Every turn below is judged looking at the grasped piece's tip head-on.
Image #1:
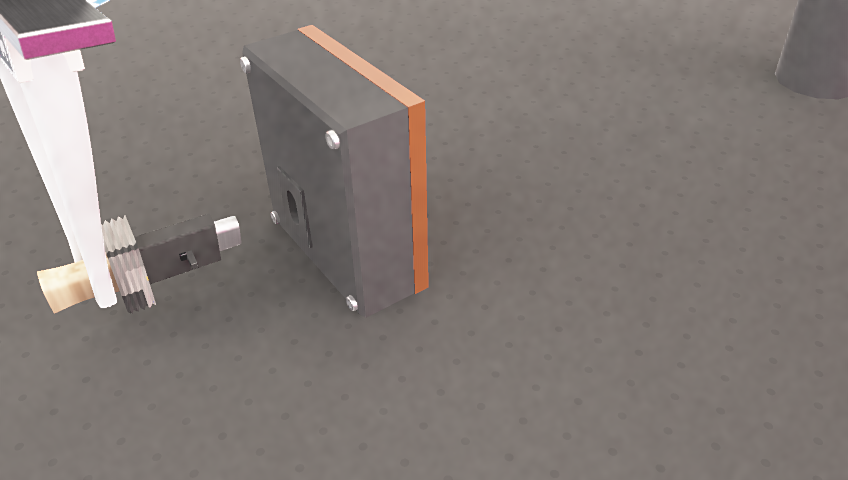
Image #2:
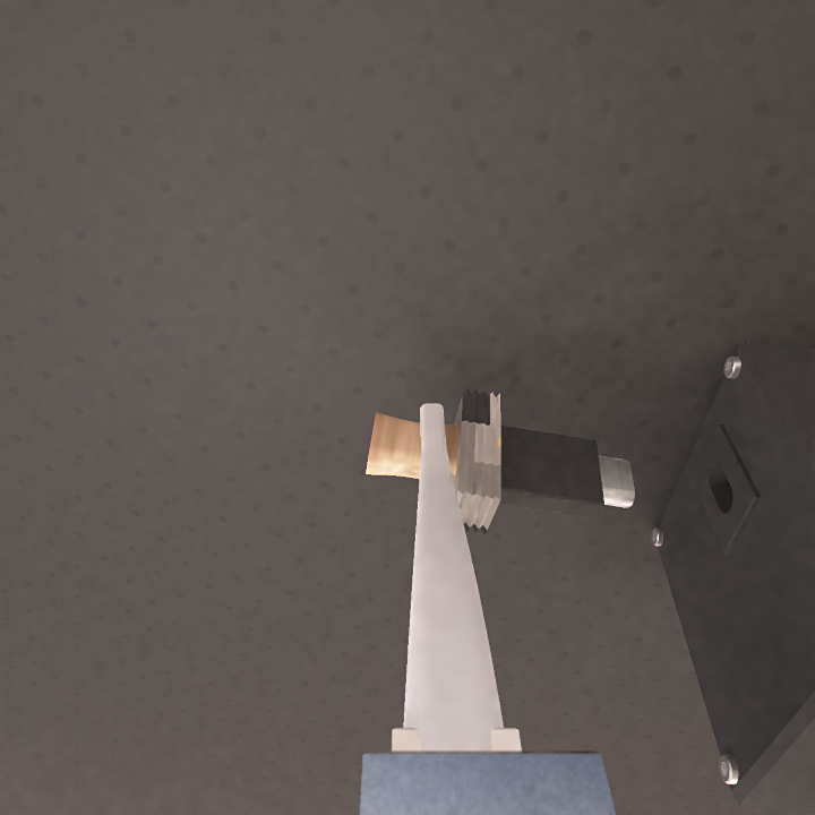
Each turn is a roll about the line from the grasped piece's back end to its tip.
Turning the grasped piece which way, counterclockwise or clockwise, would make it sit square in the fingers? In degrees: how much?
13° clockwise
